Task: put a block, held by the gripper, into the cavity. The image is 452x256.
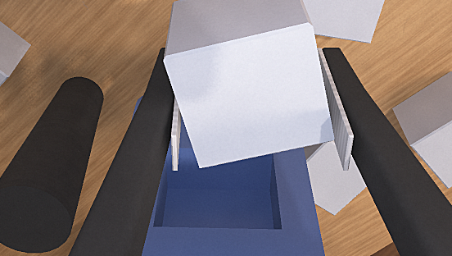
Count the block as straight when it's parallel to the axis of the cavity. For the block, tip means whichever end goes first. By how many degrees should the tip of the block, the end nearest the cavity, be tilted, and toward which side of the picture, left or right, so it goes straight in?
15° to the left
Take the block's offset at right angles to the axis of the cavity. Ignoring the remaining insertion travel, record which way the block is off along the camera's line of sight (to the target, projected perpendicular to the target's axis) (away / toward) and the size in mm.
Toward, 7 mm
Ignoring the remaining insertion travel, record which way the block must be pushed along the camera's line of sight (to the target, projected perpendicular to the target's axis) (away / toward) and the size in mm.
Away, 7 mm
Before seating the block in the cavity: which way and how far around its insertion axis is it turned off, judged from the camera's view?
counterclockwise 2°
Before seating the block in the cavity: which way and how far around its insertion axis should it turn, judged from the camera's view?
clockwise 2°
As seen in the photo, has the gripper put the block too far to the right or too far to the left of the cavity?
It has put it too far to the right.
